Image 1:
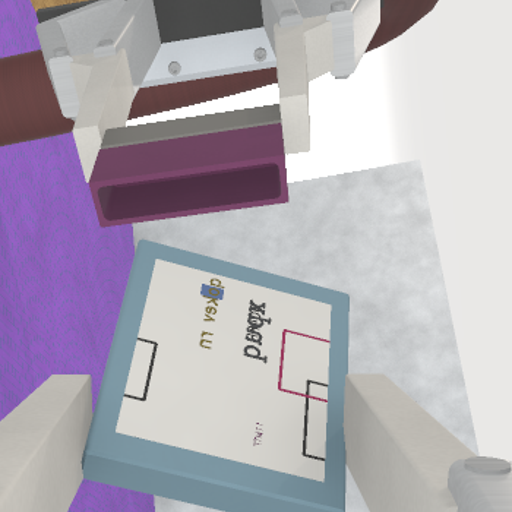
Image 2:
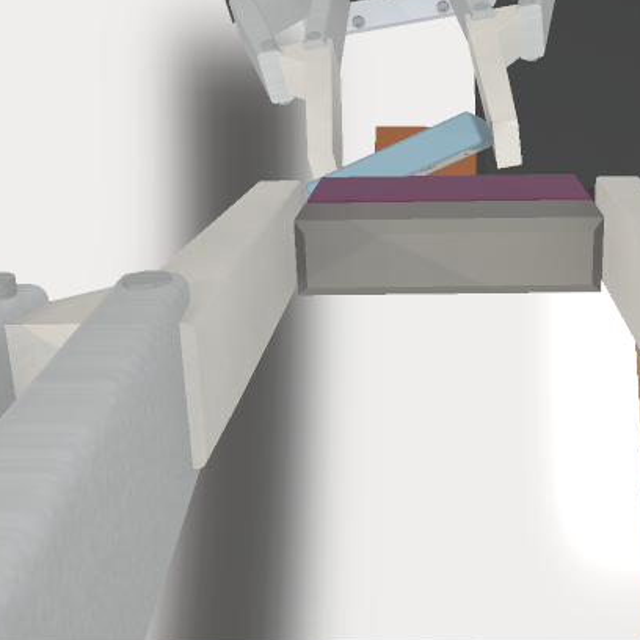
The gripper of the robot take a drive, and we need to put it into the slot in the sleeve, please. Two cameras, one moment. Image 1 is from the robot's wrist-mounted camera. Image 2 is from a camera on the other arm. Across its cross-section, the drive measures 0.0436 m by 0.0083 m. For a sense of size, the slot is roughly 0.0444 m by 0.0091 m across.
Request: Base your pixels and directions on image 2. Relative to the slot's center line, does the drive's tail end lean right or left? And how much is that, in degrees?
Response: Right, 6.5 degrees
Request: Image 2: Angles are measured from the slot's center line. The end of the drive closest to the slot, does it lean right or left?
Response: It leans left.
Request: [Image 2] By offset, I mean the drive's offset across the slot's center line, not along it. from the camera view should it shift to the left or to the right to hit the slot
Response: to the right
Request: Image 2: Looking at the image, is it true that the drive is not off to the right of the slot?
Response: Yes
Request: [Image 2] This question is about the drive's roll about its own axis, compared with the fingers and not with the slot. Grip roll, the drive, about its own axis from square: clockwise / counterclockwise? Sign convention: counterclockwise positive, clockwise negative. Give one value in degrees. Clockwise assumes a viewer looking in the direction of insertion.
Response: -14.1
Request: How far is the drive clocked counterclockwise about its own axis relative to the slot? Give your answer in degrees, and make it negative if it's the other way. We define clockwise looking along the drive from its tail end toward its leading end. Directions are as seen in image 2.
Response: -23.7
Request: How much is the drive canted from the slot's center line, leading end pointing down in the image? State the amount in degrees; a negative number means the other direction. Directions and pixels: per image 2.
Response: -9.8
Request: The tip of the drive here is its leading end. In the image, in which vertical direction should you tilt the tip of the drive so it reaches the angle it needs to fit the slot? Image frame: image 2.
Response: Down
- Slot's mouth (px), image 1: (189, 192)
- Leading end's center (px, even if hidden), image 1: (241, 279)
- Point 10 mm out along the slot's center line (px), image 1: (186, 211)
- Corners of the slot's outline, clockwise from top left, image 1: (95, 187), (278, 162), (282, 197), (104, 221)
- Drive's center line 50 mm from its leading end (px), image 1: (213, 484)
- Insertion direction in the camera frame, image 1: [0.04, -0.65, 0.76]
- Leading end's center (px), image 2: (391, 163)
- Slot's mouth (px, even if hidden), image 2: (448, 206)
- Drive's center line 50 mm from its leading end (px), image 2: (421, 161)
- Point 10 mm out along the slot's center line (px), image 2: (447, 195)
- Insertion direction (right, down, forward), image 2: [-0.01, 0.27, -0.96]
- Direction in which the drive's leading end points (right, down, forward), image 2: [-0.13, 0.10, -0.99]
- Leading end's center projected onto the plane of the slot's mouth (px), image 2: (379, 206)
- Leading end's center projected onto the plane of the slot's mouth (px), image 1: (242, 184)
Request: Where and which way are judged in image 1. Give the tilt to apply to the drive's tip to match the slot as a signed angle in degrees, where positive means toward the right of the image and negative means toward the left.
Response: -4.1°
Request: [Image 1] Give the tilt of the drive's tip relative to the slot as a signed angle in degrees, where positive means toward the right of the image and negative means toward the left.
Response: +4.1°
